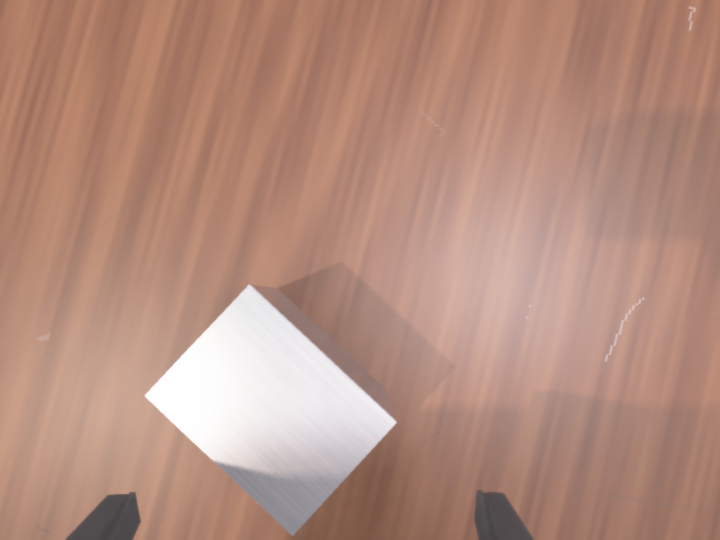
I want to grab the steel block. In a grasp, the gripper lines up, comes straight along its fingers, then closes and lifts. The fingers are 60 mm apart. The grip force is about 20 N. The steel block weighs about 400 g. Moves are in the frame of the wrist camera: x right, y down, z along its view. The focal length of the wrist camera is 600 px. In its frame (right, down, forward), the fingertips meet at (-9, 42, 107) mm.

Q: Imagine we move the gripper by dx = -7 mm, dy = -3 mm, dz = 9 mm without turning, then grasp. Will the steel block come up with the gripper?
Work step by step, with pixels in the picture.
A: Open fingertips: (120, 470) and (431, 468)
Their height above the table: 46 mm
Way in: clear.
Between the pads: nothing. They close 4 mm short of it.
Answer: No.

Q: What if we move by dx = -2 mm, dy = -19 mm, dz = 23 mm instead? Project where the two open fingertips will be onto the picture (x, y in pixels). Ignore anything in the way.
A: (168, 377) and (444, 375)

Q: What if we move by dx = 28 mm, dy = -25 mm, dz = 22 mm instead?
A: (307, 349) and (587, 348)

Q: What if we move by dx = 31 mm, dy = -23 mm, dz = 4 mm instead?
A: (313, 371) and (636, 369)
